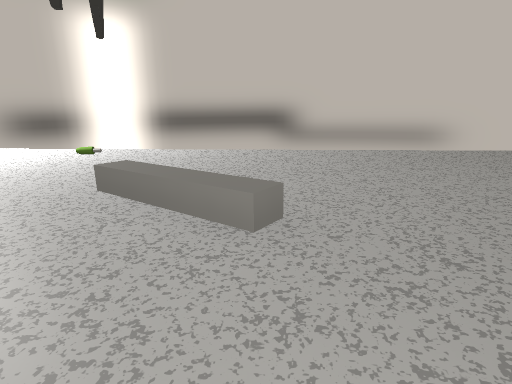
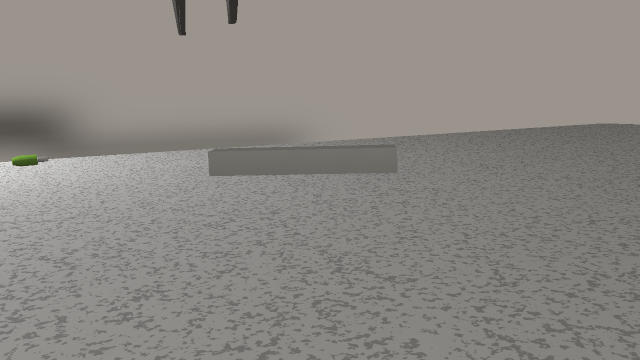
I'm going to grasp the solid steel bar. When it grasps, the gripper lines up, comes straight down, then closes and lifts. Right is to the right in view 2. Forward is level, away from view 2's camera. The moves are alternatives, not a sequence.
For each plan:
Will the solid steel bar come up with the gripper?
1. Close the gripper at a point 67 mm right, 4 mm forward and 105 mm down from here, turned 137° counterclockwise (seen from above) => Yes
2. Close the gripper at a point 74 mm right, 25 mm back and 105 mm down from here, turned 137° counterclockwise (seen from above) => No
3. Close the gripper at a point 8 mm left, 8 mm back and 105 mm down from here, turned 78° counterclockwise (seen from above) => No
